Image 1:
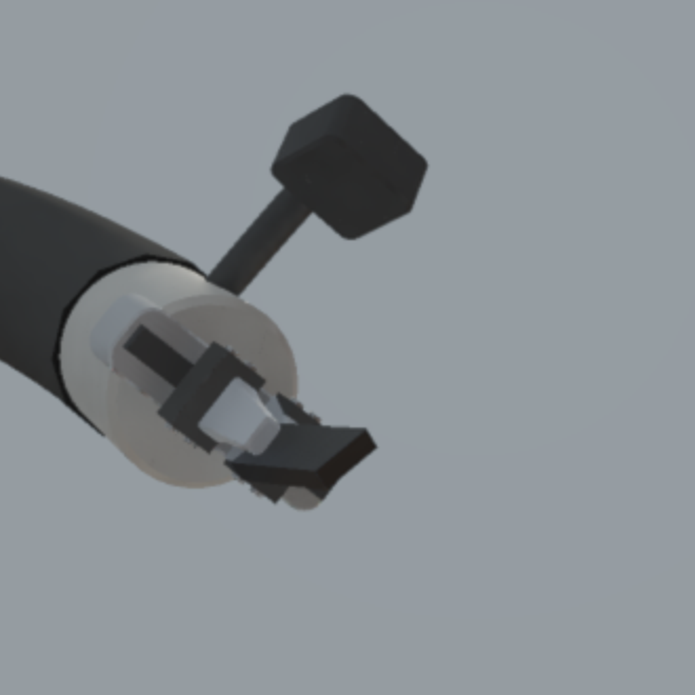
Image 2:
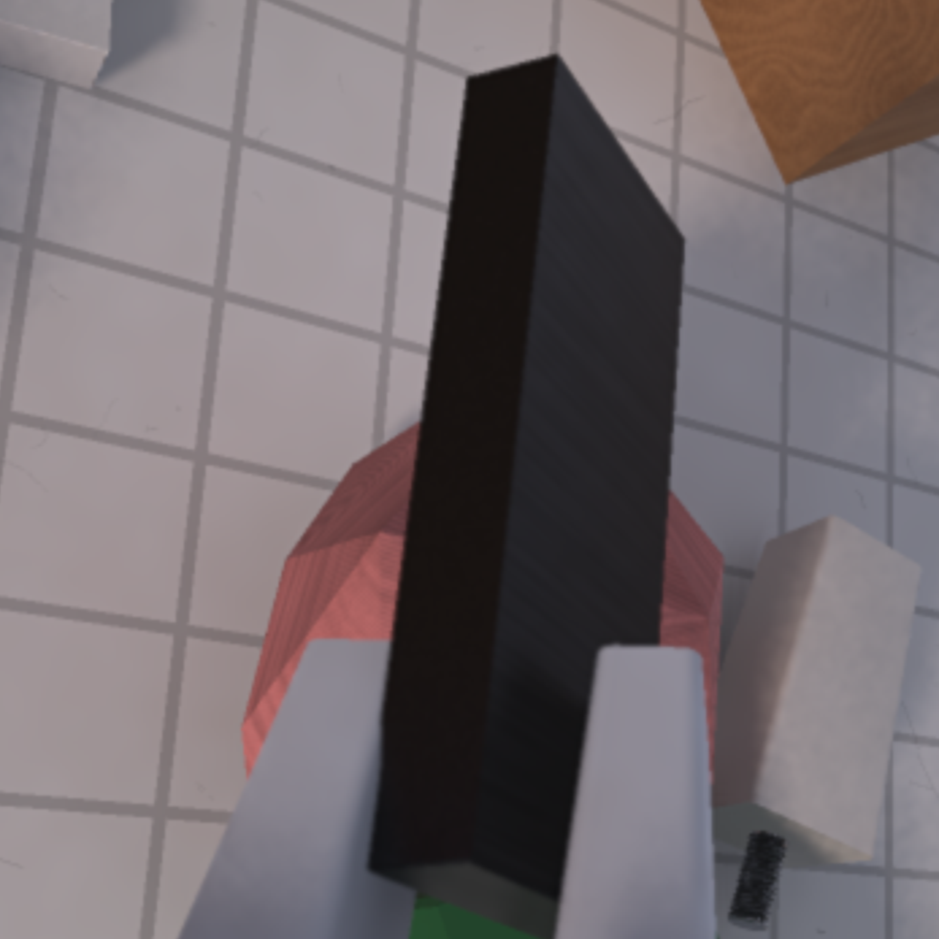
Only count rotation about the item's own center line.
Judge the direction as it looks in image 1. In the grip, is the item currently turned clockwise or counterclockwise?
Clockwise

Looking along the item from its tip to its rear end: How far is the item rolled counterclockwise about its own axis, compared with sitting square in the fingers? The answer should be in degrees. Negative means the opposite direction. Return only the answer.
-20

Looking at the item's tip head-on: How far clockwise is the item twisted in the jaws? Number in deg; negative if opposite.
20

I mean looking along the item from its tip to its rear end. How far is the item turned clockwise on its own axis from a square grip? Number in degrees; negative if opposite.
20
